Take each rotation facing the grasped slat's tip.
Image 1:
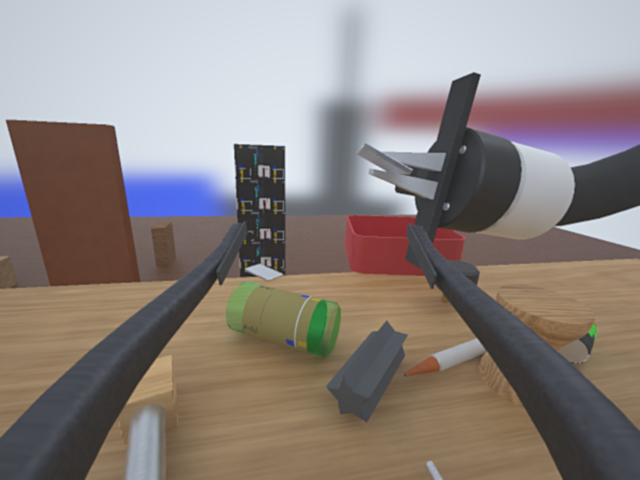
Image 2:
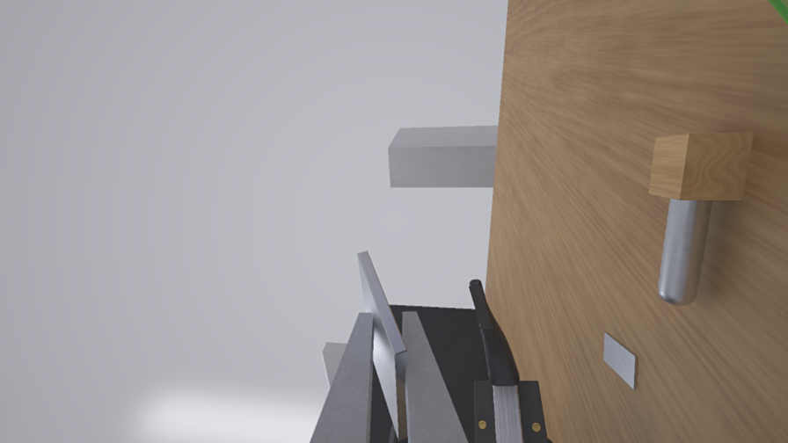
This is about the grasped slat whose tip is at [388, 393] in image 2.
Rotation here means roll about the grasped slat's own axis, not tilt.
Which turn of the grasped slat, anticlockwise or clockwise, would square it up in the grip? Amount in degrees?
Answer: anticlockwise, 18°

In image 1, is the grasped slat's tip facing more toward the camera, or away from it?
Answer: toward
